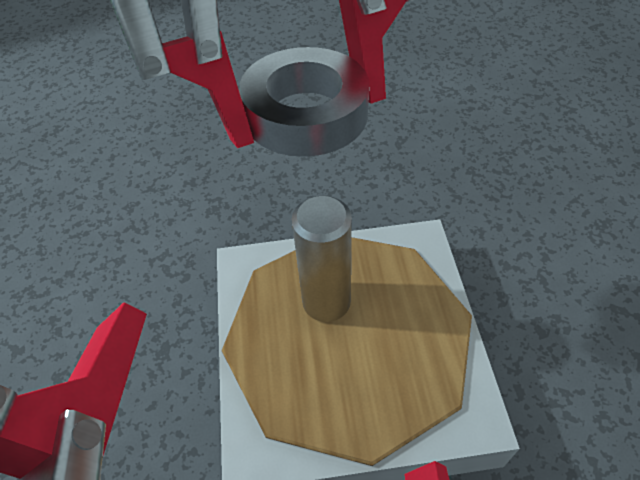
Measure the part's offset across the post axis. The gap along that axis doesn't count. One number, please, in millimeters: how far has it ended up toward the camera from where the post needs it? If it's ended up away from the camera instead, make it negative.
-10 mm
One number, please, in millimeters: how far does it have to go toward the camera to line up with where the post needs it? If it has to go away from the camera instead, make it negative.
+10 mm
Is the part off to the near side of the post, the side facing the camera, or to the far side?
far
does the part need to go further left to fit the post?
no
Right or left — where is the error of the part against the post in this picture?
Left
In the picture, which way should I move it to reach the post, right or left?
right
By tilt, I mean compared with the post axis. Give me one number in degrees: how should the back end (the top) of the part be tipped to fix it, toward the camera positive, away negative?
+2°
